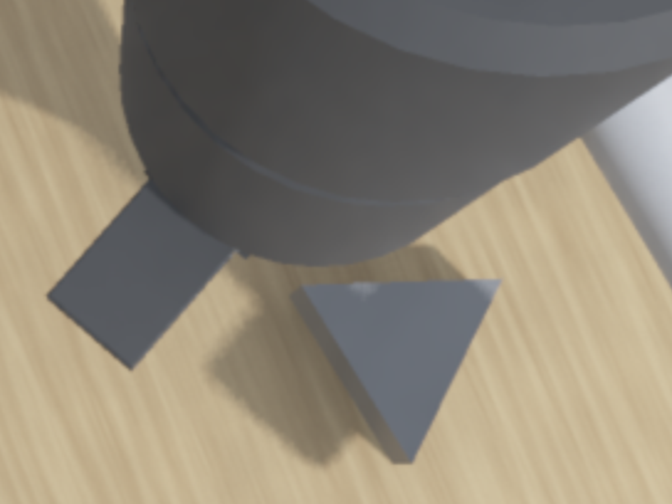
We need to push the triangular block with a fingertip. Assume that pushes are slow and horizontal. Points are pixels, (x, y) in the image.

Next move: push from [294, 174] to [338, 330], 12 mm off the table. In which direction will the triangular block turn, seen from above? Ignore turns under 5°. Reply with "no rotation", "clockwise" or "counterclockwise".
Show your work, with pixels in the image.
In the image, it goes mostly down.
The center of mass is at [395, 346].
The push's line passes left of the center of mass.
Pushing down, left of the center of mass, turns it counterclockwise.
Answer: counterclockwise
